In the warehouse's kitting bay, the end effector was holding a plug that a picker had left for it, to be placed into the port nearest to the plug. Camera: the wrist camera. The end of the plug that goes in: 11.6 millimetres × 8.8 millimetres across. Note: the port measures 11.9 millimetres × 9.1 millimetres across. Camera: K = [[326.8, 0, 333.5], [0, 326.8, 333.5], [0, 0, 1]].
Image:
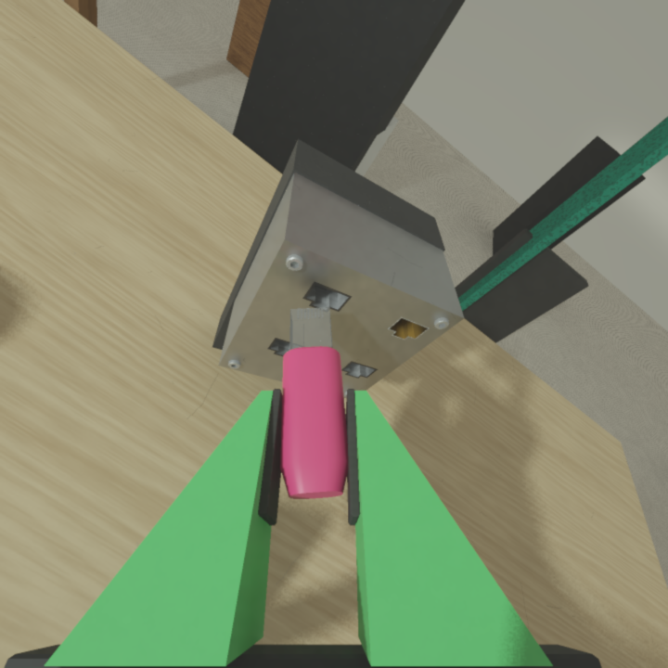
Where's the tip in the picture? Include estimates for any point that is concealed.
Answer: (310, 314)
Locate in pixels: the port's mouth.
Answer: (327, 297)
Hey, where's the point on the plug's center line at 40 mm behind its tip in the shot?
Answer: (314, 448)
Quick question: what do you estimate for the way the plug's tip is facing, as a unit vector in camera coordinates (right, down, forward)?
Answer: [-0.06, -0.83, 0.56]
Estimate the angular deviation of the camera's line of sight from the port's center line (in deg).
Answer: 46 degrees
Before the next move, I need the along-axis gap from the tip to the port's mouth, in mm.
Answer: 8.7 mm
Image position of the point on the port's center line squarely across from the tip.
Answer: (326, 318)
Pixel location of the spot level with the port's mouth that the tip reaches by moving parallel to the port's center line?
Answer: (311, 293)
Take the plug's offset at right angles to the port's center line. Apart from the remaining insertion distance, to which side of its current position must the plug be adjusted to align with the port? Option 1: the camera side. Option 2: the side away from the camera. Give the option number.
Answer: 2
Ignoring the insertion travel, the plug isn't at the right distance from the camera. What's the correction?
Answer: Move it farther from the camera.
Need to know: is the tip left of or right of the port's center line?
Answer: left
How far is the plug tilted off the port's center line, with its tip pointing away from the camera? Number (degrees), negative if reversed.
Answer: -3
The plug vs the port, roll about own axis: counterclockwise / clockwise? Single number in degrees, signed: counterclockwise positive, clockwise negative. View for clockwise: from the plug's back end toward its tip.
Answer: 29
